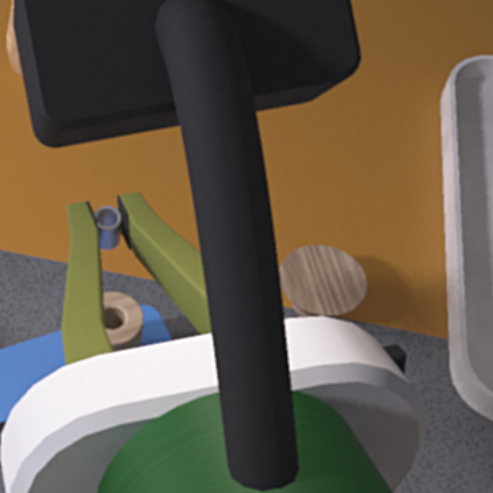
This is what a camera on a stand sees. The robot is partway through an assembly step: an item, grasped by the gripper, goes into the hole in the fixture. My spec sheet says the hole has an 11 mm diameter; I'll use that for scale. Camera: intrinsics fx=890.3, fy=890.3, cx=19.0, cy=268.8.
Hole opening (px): [112, 317]
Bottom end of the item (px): [107, 238]
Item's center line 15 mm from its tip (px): [107, 219]
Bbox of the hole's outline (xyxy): [99, 305, 125, 328]
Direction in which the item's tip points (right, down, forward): [0.09, 0.42, 0.90]
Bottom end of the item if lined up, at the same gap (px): [113, 255]
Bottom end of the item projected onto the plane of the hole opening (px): [106, 300]
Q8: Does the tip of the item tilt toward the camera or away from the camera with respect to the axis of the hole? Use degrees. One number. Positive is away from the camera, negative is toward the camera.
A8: 9
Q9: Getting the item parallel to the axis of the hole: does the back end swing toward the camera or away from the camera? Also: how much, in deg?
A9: Away, 9°
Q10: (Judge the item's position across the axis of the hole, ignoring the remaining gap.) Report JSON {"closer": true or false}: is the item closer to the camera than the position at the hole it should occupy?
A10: {"closer": false}
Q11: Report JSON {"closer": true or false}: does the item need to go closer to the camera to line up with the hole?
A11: {"closer": true}
